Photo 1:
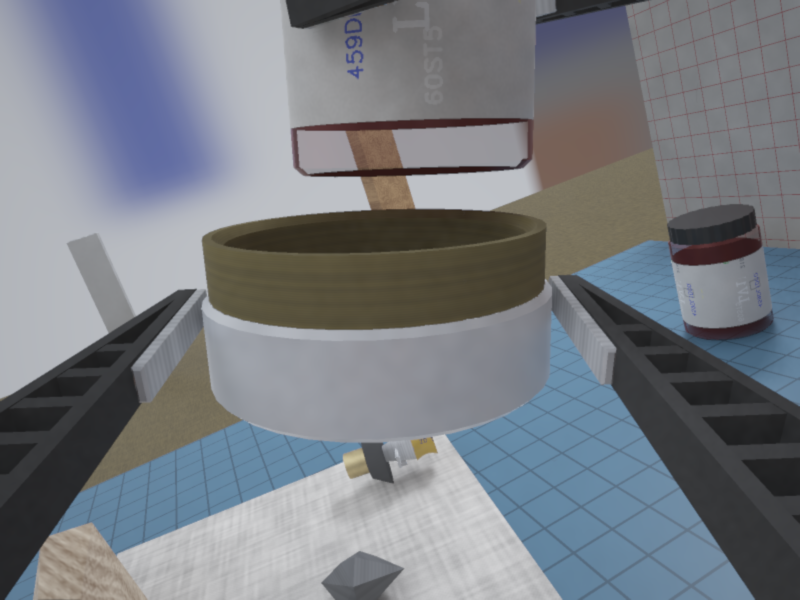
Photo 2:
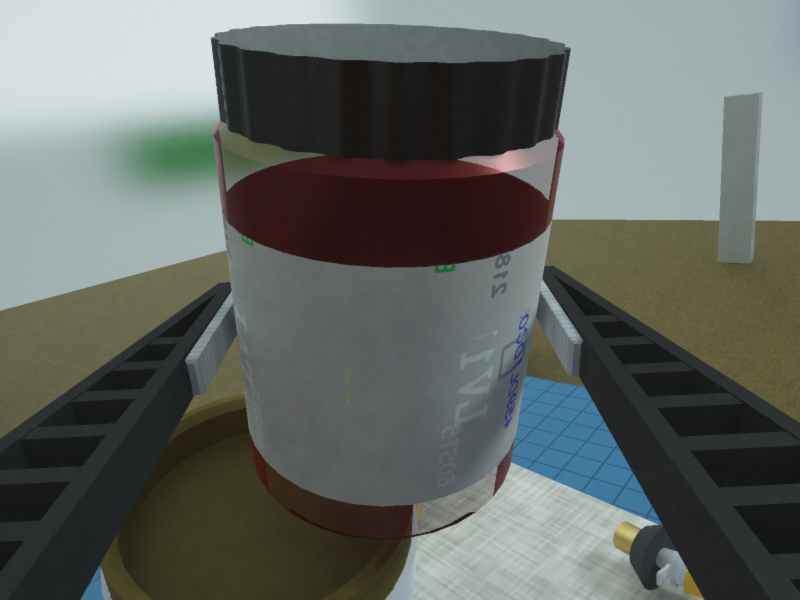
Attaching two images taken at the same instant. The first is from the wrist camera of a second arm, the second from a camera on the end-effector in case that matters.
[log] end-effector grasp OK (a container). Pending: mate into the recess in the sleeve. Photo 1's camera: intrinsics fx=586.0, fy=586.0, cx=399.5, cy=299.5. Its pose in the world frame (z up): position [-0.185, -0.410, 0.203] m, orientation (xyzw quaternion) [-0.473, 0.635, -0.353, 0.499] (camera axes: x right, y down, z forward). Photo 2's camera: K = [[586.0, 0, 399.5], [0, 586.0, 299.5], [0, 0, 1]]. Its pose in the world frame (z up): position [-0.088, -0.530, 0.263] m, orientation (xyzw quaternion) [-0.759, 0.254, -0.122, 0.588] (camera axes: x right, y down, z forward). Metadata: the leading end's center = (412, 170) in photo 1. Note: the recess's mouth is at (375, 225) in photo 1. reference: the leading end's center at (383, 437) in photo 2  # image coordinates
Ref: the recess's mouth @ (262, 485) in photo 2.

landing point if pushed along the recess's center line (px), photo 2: (382, 469)
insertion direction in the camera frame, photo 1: [0.03, 0.97, 0.25]

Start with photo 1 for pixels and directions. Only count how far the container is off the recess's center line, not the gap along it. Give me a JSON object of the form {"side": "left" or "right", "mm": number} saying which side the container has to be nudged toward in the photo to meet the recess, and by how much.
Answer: {"side": "left", "mm": 9.0}

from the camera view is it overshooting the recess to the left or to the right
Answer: to the right
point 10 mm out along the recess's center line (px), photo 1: (373, 178)
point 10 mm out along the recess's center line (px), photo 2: (258, 453)
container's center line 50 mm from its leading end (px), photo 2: (387, 240)
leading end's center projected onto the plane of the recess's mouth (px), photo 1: (413, 211)

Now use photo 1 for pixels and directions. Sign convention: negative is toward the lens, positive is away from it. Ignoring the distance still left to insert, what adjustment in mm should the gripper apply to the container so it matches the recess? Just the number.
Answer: -26.9

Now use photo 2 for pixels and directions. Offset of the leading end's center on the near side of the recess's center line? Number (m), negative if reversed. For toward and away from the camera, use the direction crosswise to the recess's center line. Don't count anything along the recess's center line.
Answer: -0.0016

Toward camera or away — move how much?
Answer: 1.6 mm toward the camera.
